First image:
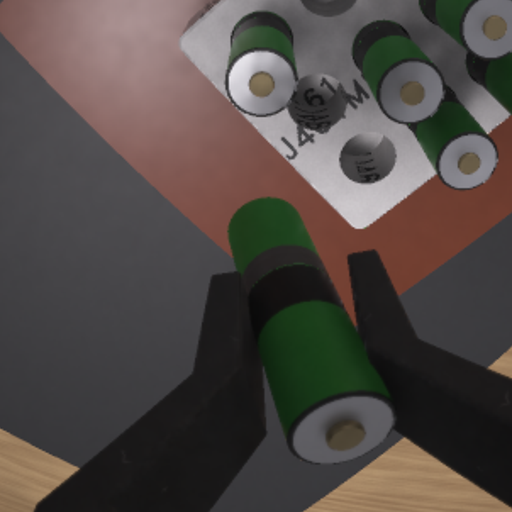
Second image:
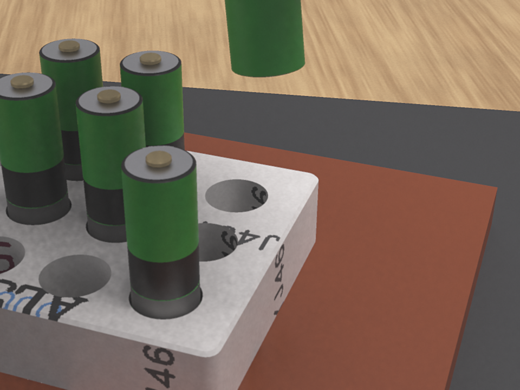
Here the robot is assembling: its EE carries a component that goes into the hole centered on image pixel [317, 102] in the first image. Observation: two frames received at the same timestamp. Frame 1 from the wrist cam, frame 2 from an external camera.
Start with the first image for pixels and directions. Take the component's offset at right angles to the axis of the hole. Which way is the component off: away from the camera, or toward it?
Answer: away
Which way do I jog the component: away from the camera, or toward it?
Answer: toward
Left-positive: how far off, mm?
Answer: 14.6 mm
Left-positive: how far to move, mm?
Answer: -14.6 mm
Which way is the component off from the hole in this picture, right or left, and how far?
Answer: Left, 14.6 mm
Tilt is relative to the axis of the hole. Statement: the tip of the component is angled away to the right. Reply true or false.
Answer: false
